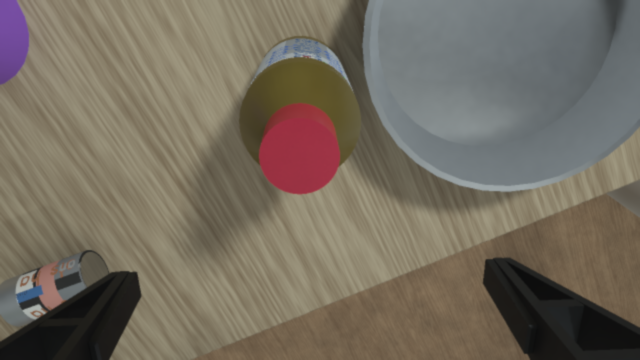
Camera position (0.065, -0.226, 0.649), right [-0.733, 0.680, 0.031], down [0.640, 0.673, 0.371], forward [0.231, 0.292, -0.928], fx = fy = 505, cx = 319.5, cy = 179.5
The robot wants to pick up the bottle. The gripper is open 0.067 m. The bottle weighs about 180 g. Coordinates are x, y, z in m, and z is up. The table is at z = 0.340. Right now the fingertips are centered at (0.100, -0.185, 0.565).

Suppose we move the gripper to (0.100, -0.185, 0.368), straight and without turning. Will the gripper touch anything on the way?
Yes

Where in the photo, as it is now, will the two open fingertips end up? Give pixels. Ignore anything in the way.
(246, 84) and (366, 80)

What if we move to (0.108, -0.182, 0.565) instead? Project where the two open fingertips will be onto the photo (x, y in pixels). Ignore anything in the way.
(125, 314) and (460, 301)

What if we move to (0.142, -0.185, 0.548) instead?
(47, 348) and (323, 337)

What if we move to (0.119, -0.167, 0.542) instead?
(176, 321) and (437, 311)
